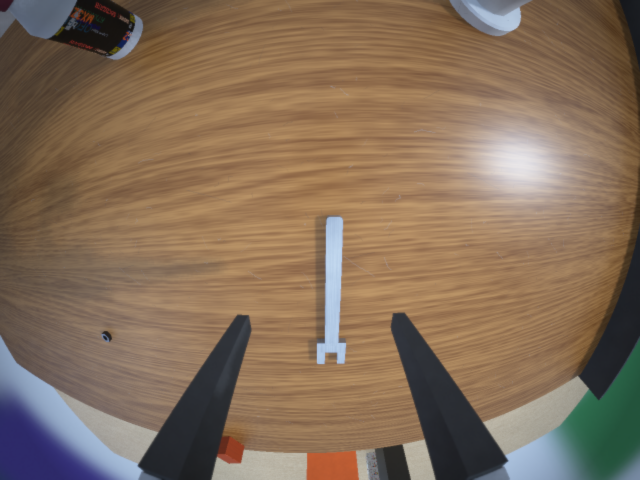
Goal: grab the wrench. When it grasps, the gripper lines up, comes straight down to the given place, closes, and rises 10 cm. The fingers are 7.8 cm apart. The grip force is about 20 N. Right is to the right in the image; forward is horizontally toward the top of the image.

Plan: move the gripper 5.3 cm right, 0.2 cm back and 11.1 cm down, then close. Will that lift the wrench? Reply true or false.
false

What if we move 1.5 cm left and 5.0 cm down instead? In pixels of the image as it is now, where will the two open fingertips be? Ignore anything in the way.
[245, 279] and [353, 279]

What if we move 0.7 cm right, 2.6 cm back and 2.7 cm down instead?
[273, 329] and [386, 326]

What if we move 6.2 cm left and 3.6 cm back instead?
[173, 355] and [283, 367]

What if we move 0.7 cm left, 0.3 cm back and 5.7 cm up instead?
[205, 407] and [404, 409]

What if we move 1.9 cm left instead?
[219, 320] and [358, 321]

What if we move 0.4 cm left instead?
[242, 321] and [384, 320]

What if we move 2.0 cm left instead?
[217, 319] and [356, 321]

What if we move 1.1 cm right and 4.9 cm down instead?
[280, 281] and [389, 279]
